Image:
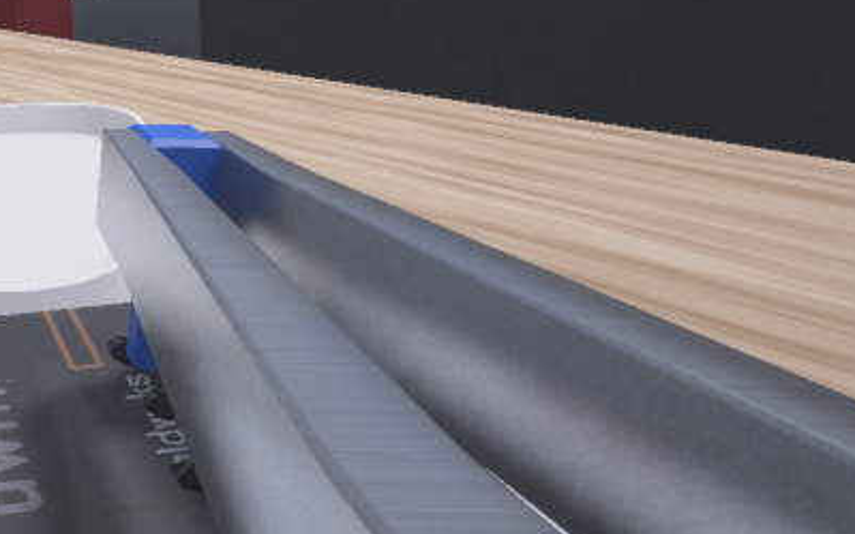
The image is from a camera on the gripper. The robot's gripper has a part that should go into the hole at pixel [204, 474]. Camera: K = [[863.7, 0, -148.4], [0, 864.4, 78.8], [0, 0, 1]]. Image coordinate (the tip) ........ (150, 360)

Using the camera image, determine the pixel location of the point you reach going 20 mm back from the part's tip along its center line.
(161, 244)

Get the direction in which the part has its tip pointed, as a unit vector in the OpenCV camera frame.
[-0.02, 0.98, 0.20]

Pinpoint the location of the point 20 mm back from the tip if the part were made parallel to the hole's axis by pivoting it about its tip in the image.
(145, 245)

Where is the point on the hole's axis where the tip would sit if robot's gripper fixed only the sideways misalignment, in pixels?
(203, 459)

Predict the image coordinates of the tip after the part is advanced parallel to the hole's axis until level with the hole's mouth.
(151, 373)

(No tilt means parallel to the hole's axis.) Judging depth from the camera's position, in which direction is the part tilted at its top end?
Away from the camera's position

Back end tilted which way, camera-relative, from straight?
Away from the camera.

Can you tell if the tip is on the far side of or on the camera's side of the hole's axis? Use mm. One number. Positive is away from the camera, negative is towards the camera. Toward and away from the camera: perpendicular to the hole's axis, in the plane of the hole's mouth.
+24.4

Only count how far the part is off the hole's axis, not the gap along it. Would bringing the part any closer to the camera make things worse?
No

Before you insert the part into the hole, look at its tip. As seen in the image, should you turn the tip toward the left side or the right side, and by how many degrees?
The right side, 7 degrees
